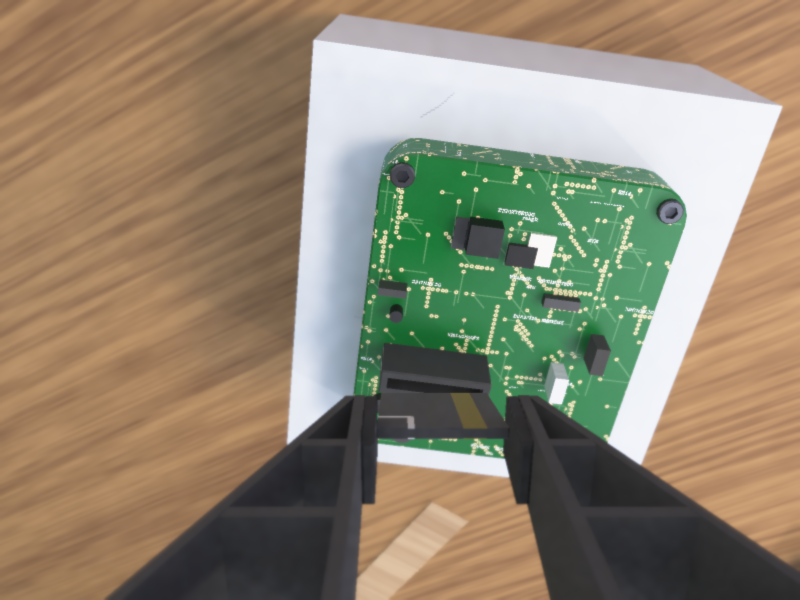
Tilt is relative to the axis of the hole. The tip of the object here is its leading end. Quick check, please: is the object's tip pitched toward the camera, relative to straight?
No
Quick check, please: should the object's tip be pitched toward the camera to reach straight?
Yes
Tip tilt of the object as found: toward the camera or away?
As found, the tip is tilted 25° away from the camera.
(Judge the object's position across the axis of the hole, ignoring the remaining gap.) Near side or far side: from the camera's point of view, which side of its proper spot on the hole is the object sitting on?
Near side
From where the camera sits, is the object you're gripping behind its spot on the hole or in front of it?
In front
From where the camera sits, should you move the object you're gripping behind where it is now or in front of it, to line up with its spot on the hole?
Behind
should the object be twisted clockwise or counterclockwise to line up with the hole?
clockwise
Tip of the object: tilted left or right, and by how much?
Left by 3°
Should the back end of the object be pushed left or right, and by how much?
Left, 3°
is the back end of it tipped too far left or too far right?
right
